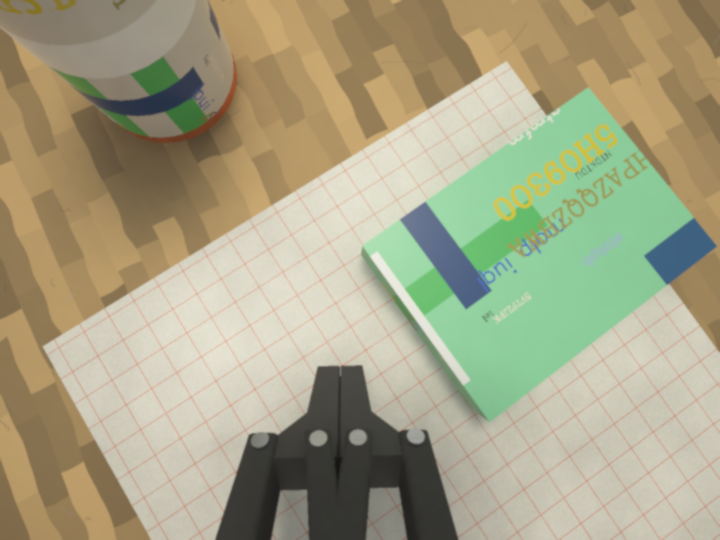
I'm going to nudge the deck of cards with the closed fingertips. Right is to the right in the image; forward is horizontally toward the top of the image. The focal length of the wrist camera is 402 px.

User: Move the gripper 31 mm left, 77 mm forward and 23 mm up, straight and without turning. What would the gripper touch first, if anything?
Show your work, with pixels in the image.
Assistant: Path of the gripper's tip: (340, 381) to (235, 126)
Height above the table: 12 mm to 35 mm
Nothing is in the way.
Answer: Nothing

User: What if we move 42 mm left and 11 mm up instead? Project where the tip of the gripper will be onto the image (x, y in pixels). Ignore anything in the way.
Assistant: (202, 388)
